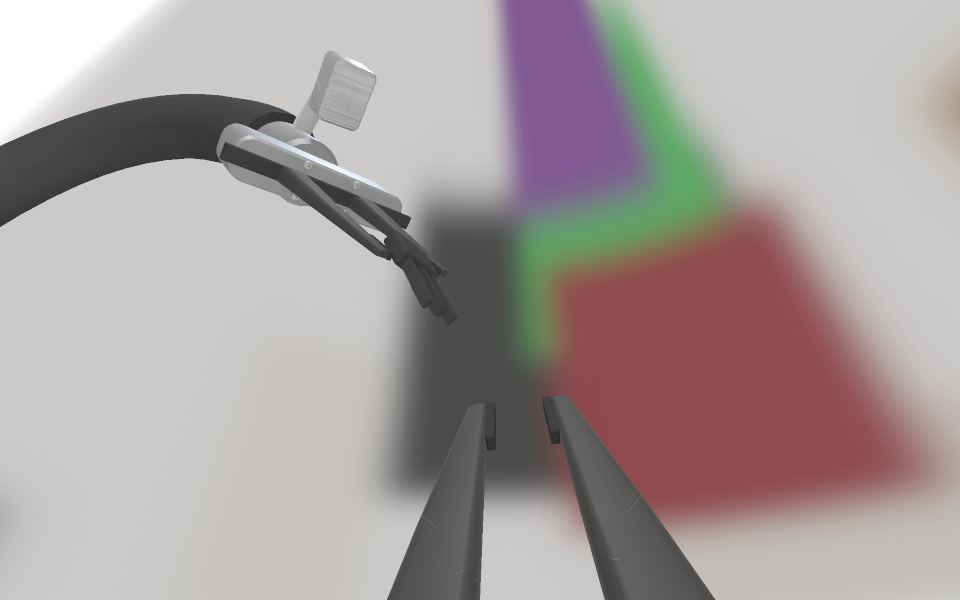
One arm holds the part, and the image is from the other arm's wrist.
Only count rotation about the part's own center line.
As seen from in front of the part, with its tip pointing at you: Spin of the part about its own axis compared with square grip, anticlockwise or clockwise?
clockwise
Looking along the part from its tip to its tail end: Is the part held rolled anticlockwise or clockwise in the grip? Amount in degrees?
clockwise, 16°
